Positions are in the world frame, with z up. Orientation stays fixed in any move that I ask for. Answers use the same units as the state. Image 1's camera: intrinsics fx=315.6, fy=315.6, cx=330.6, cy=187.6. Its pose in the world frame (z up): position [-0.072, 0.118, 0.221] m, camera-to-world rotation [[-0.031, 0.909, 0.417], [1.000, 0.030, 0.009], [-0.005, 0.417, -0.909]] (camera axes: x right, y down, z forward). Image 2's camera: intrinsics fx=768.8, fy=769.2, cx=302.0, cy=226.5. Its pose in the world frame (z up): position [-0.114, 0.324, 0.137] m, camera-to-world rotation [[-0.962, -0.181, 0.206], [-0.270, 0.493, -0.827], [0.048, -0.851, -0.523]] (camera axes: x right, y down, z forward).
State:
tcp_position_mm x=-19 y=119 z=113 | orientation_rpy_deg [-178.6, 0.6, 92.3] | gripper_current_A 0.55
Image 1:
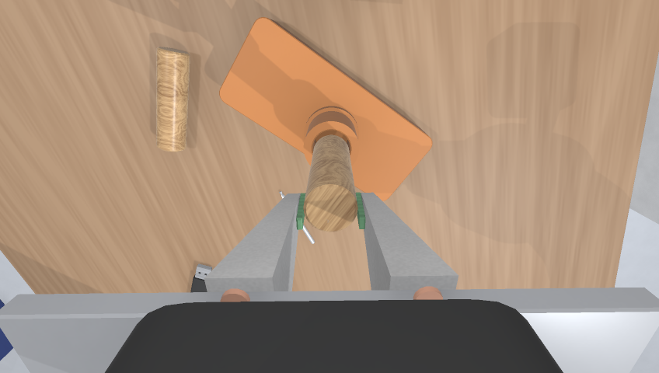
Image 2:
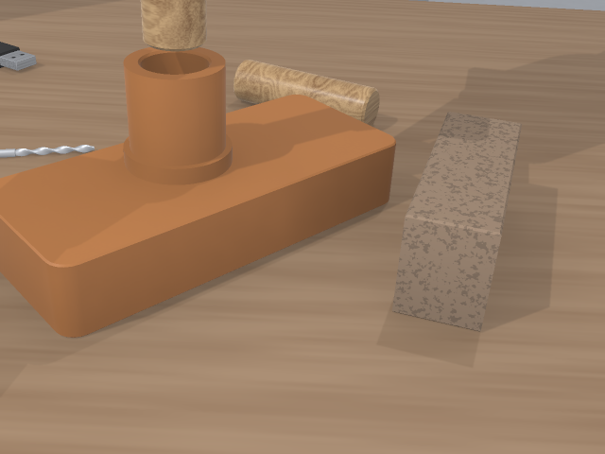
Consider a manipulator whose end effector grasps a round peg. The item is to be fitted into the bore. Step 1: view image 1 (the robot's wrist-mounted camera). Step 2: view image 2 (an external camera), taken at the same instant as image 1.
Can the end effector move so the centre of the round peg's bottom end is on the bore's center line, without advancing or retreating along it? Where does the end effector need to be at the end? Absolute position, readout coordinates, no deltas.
x=-19 y=119 z=113
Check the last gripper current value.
0.55 A
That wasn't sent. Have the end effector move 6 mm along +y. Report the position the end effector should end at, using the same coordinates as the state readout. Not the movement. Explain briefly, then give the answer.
Now at x=-19 y=119 z=113
Move by x=0 y=6 z=0
x: -19 + 0 = -19
y: 119 + 6 = 125
z: 113 + 0 = 113
Final answer: x=-19 y=125 z=113
